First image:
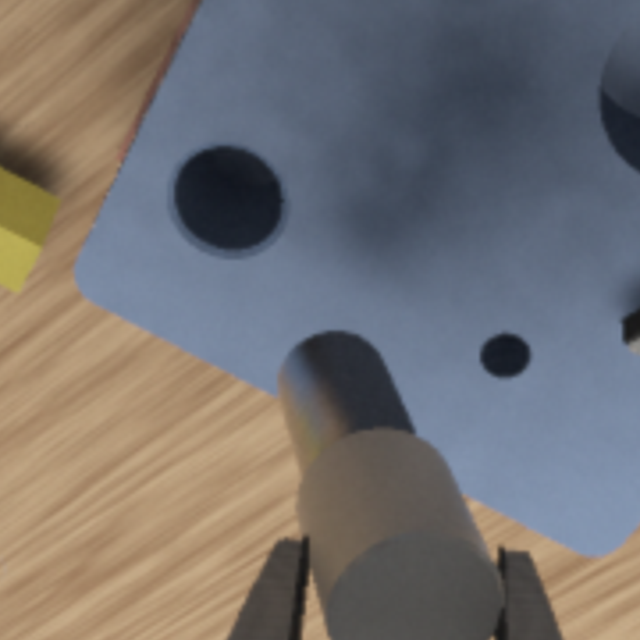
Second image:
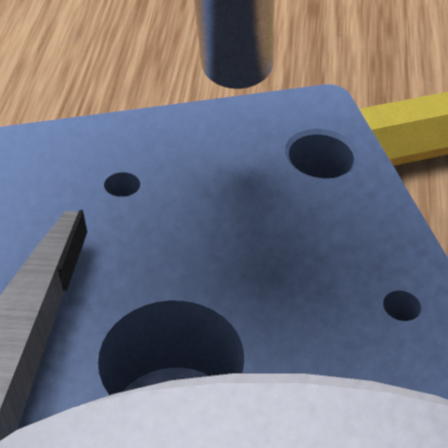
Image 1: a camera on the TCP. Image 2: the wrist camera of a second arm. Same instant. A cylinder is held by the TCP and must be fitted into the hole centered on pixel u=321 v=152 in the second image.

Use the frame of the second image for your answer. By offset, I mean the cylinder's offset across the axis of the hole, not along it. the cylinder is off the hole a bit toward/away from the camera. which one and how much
toward, 4 mm
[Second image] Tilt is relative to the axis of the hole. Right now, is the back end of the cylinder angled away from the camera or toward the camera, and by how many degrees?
Toward the camera, 13.9 degrees
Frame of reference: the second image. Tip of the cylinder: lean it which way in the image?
Left
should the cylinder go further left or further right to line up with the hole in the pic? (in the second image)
further right
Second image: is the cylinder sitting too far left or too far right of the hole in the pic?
too far left
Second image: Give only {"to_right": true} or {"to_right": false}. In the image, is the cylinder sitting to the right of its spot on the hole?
{"to_right": false}
